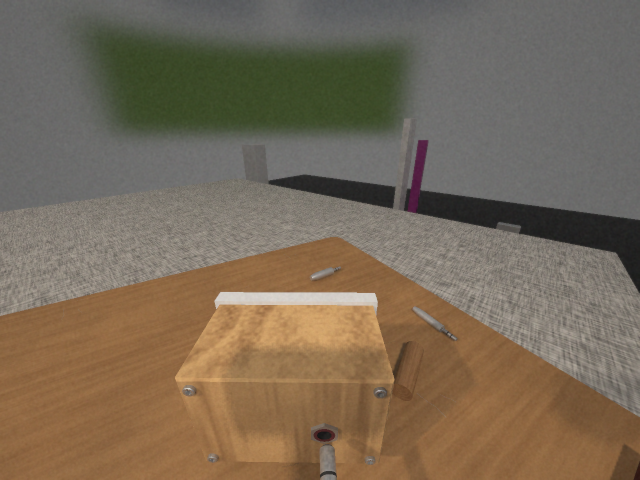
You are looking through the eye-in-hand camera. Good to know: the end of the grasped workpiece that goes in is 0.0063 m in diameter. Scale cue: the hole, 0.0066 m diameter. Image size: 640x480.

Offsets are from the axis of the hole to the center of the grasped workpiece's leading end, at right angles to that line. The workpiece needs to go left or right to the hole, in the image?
Left
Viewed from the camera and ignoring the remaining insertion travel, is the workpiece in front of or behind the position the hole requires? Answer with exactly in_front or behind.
in_front
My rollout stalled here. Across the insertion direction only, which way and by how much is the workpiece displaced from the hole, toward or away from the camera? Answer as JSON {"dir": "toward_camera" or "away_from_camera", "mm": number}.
{"dir": "toward_camera", "mm": 3.6}
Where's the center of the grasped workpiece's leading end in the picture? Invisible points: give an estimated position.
x=327, y=446
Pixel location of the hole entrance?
x=324, y=435
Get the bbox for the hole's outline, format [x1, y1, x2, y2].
[317, 431, 331, 439]
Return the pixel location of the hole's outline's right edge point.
x=331, y=435
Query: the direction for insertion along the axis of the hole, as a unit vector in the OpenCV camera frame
[0.01, -0.41, 0.91]
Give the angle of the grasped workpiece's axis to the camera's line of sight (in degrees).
65
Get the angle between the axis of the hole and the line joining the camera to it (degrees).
63
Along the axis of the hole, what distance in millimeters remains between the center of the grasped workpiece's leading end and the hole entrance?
5.9 mm
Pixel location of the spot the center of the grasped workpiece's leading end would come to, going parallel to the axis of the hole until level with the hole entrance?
x=326, y=430
